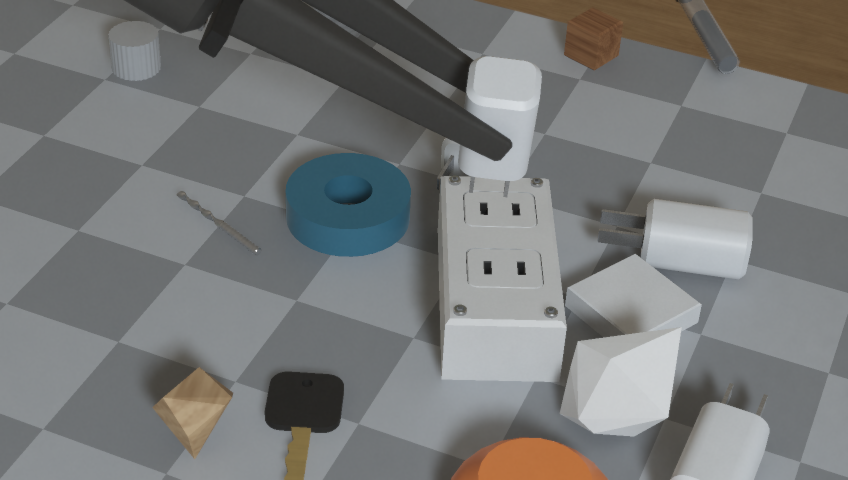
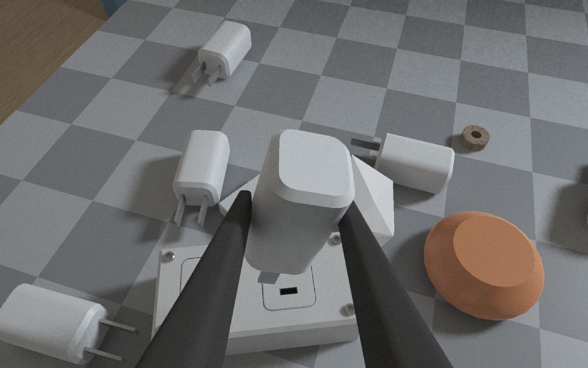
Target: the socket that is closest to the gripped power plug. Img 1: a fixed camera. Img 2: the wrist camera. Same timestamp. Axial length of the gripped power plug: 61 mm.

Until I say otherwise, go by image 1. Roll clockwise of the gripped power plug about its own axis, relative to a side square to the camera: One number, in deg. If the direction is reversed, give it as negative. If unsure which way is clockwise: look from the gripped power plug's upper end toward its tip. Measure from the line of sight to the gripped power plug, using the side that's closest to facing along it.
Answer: -2
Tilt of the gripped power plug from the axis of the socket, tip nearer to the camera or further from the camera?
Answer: Further
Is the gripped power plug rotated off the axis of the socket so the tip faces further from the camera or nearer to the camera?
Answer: Further
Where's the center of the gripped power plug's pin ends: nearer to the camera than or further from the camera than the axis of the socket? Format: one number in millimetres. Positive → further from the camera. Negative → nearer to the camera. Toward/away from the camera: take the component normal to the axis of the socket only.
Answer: 7.2
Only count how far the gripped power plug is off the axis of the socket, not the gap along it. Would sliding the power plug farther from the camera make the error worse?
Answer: Yes
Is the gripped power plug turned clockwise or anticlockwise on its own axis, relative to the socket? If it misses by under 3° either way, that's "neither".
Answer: Clockwise
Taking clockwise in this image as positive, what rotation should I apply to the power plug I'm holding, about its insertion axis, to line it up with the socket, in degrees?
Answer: -6°
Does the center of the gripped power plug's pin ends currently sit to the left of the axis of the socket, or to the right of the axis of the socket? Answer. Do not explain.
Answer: Left
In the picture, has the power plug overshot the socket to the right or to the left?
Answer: It has overshot to the left.
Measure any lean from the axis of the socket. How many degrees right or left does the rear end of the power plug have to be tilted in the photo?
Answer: 2° left.
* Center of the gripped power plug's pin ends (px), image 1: [488, 188]
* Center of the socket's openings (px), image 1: [504, 267]
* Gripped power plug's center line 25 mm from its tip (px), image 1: [495, 146]
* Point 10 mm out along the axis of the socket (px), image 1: [506, 247]
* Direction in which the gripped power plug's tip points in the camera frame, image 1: [-0.06, 0.58, 0.81]
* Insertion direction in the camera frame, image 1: [-0.04, 0.77, 0.63]
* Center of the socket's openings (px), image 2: [287, 277]
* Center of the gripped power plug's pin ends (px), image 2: [266, 266]
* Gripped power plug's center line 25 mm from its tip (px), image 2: [282, 231]
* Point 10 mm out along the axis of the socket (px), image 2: [286, 268]
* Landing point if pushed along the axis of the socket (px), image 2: [270, 296]
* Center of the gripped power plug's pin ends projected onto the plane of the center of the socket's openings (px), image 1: [483, 253]
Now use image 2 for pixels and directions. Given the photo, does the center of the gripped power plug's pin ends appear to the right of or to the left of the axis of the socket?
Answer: Left
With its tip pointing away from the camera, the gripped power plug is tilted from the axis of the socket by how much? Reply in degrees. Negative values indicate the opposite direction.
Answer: -1
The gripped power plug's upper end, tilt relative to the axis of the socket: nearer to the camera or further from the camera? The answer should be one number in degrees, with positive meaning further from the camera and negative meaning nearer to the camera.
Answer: 1
